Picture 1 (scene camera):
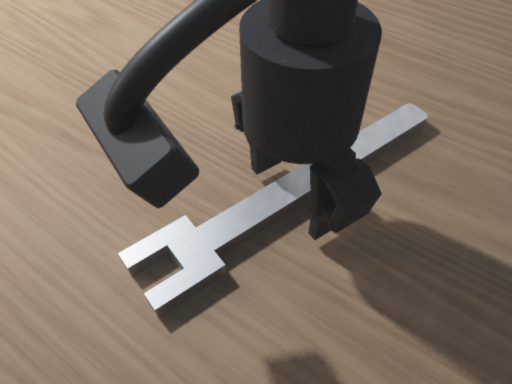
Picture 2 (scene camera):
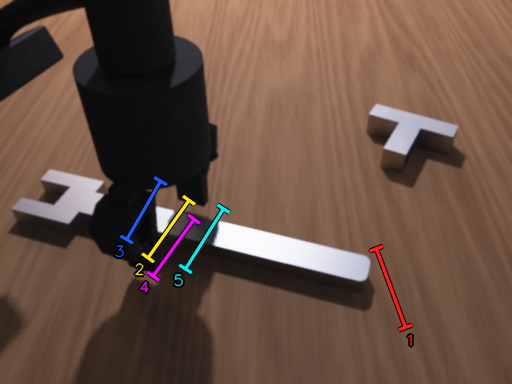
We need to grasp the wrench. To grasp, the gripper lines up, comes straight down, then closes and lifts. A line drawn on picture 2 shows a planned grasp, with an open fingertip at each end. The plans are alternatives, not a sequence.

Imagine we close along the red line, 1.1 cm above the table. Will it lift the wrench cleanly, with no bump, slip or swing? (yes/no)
no

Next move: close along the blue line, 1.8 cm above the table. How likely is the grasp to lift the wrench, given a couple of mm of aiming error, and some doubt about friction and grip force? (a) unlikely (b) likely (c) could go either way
a
